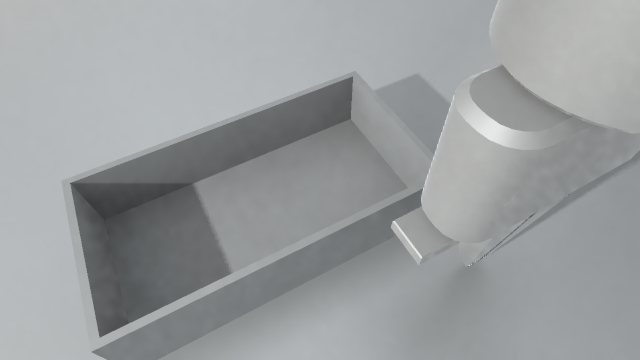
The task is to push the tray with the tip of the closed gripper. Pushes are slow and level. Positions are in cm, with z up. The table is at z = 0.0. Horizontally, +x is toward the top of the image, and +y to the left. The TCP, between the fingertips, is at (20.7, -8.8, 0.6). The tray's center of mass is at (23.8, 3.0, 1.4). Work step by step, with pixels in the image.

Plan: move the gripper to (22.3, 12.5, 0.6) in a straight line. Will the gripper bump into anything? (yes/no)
Path of the gripper's tip: (473, 257) to (99, 237)
Height above the table: 0.6 cm to 0.6 cm
After 5.1 cm, a finger hits the tray at (406, 196).
Answer: yes
